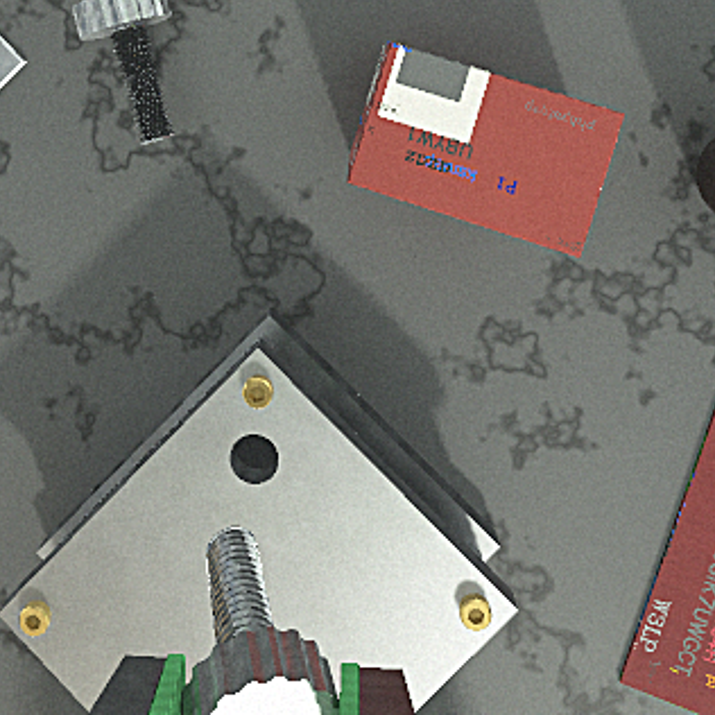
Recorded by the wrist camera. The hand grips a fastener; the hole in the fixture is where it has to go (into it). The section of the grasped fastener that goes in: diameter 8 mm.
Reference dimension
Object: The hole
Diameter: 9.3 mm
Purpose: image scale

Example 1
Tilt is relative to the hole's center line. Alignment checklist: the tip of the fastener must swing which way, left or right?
right
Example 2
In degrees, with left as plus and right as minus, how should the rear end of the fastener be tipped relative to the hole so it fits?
+18°
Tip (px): [231, 549]
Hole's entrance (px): [254, 459]
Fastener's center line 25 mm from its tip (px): [256, 705]
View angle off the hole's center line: 30°
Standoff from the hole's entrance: 25 mm
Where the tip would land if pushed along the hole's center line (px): [254, 458]
